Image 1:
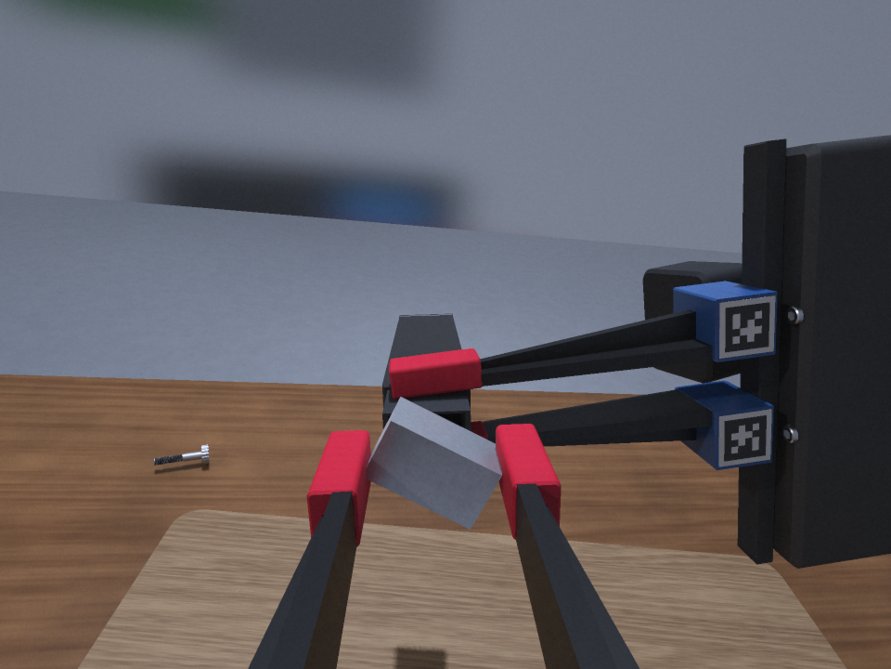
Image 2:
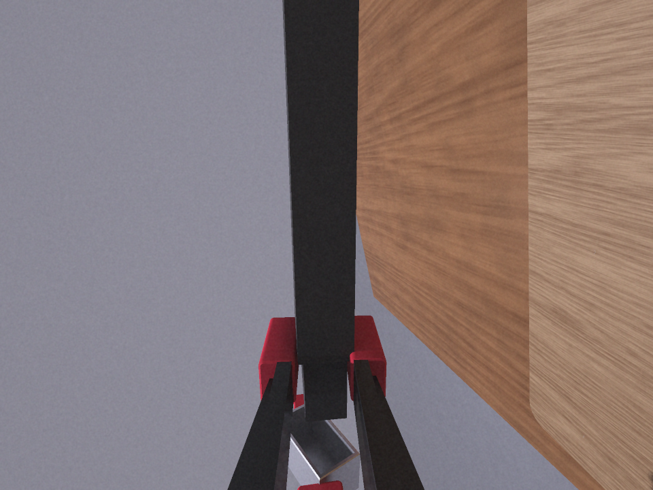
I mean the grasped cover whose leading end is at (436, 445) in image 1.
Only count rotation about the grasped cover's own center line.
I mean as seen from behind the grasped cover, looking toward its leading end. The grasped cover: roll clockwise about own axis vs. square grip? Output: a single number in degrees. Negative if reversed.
28

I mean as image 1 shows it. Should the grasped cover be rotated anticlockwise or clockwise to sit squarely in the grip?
Anticlockwise

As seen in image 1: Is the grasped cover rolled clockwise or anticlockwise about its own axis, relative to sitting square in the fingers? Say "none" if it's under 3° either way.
Clockwise

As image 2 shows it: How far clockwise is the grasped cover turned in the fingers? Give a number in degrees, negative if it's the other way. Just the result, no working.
-28

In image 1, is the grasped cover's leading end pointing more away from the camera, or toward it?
Away
